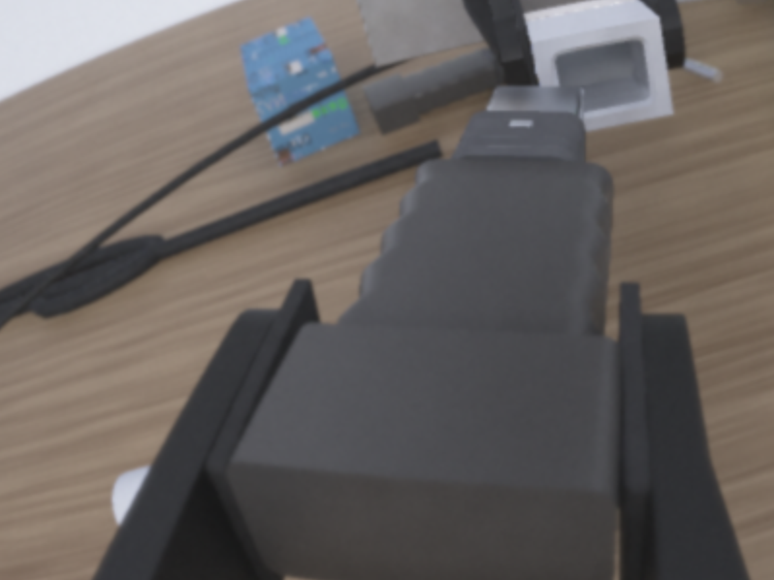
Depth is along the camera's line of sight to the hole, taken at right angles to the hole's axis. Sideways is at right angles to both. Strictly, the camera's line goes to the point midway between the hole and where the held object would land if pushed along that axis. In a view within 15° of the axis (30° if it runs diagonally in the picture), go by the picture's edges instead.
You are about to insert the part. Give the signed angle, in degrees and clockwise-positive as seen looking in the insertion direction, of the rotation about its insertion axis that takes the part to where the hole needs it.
-10°

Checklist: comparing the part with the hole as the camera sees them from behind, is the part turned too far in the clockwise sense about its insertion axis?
Yes

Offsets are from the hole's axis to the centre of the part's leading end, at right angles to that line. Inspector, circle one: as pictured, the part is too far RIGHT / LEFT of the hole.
Left

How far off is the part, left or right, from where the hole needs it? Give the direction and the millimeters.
10.4 mm left

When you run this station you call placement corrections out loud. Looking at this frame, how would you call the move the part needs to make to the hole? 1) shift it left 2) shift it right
2

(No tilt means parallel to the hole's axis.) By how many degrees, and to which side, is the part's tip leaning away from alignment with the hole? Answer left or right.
11 degrees, right

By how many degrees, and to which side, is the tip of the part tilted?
11° to the right

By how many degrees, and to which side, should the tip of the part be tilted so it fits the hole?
11° to the left
